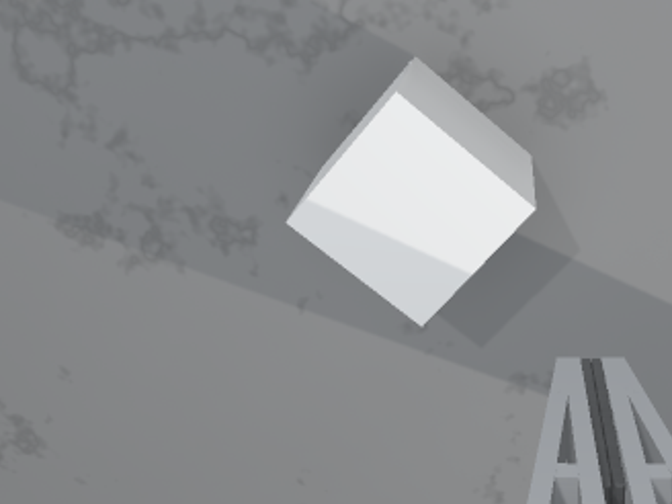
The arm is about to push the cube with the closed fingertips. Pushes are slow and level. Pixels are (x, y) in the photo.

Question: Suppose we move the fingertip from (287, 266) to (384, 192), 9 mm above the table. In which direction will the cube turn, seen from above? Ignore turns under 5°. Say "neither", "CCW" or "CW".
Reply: neither
